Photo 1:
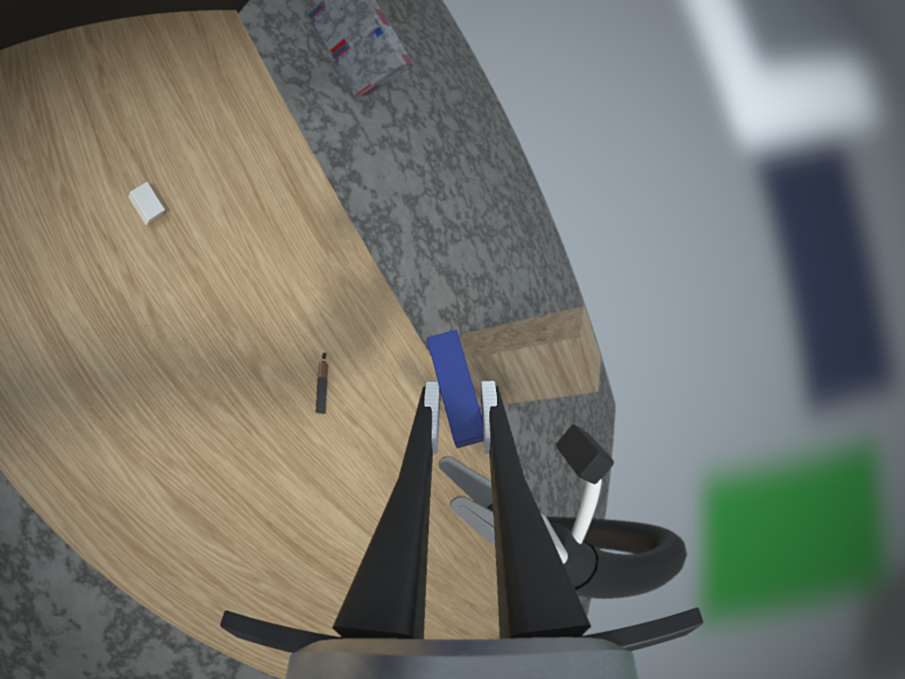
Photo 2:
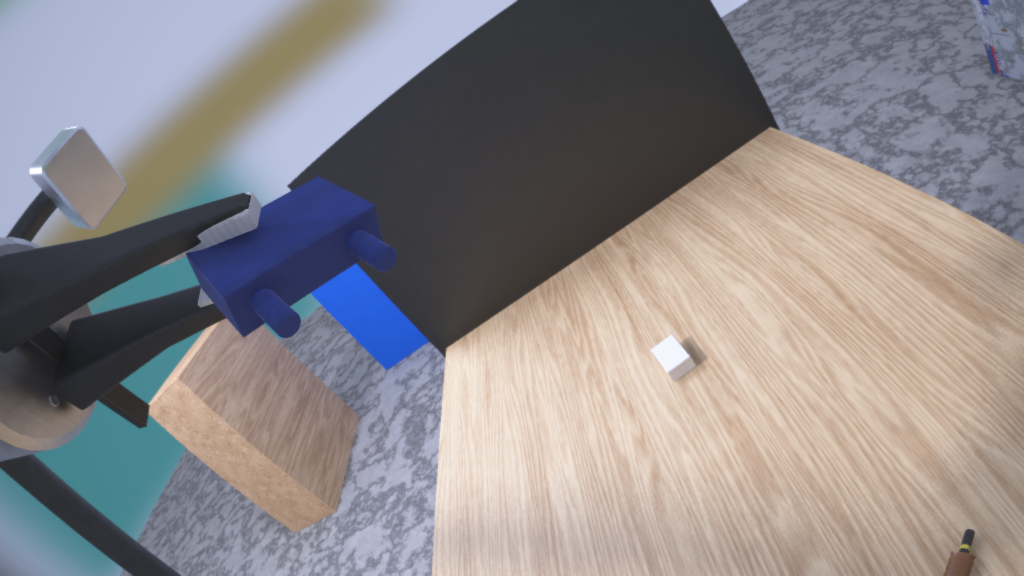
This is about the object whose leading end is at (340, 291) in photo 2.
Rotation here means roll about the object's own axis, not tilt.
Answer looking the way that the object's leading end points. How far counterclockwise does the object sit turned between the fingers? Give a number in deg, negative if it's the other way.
15

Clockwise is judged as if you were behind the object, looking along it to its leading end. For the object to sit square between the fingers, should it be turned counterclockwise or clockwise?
Clockwise

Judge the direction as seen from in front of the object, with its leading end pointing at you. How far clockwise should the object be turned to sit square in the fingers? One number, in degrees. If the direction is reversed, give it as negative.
-15

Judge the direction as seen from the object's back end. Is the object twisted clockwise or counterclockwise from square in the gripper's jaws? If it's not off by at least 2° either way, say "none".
Counterclockwise
